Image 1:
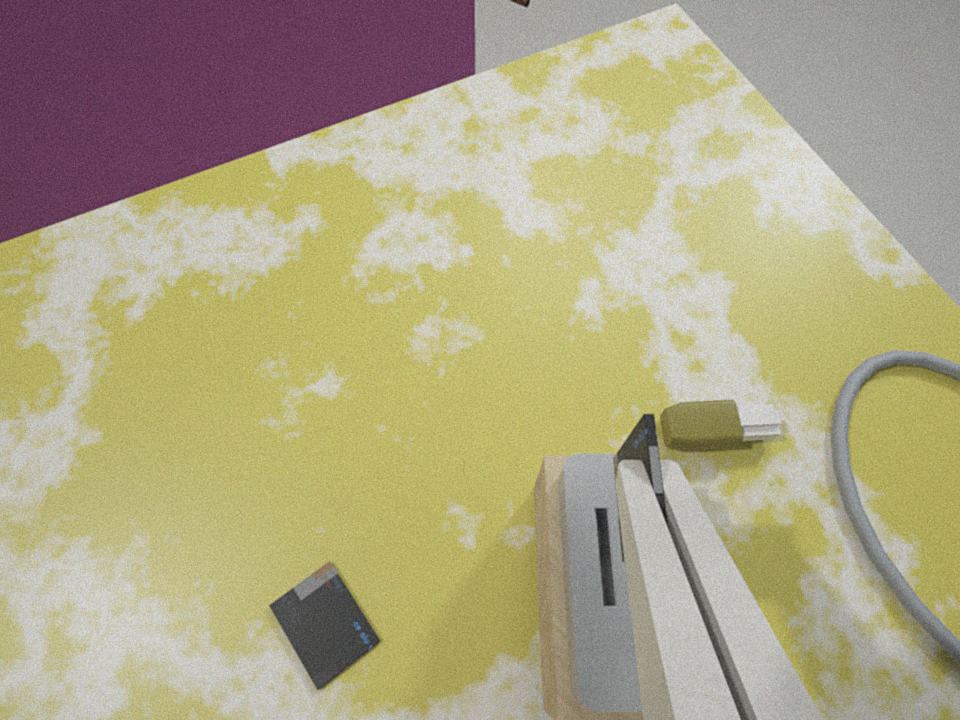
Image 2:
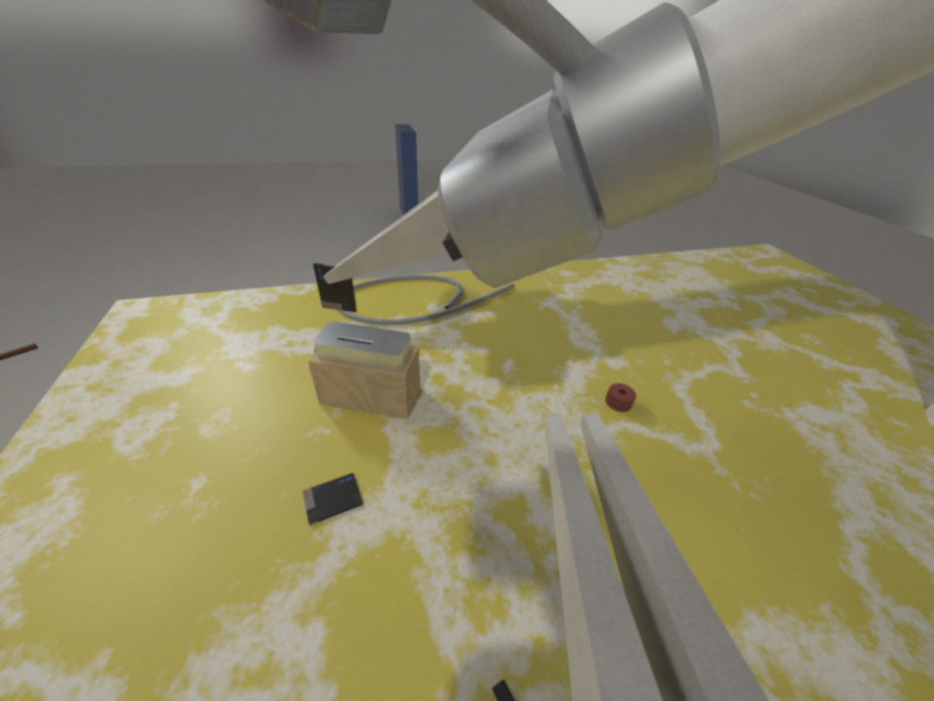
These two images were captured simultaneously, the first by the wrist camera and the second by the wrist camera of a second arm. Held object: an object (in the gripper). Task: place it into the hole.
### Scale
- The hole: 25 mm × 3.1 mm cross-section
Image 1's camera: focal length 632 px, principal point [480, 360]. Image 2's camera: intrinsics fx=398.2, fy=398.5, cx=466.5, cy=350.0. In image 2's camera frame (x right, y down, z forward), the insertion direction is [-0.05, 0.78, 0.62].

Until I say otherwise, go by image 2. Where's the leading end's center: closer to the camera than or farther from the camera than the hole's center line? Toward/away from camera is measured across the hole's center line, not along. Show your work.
Image 2: leading end at [339, 309], hole at [354, 340]
Image 1: leading end at [621, 508], hole at [605, 555]
Let g be the gap along the axis, d the offset away from image 2's camera, and s the offset to the right in image 2
s ≈ -6.4 mm
In image 2 it looks 21.7 mm out along the axis: 0.81 g + 0.59 d + 0.01 s = 21.7
In image 1 it looks 9.6 mm out along the axis: 0.23 g + 0.97 d - 0.09 s = 9.6
Solving: g = 24.3 mm, d = 3.5 mm
Final answer: Farther
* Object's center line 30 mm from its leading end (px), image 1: [653, 476]
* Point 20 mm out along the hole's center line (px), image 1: [620, 543]
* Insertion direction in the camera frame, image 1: [0.00, 0.42, 0.91]
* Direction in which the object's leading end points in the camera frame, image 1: [0.00, 0.42, 0.91]
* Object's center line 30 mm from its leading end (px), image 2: [332, 268]
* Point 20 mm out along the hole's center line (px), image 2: [350, 316]
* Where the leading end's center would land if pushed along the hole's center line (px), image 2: [344, 339]
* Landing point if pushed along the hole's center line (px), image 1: [603, 527]

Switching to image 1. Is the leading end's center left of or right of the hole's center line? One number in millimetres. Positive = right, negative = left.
0.0
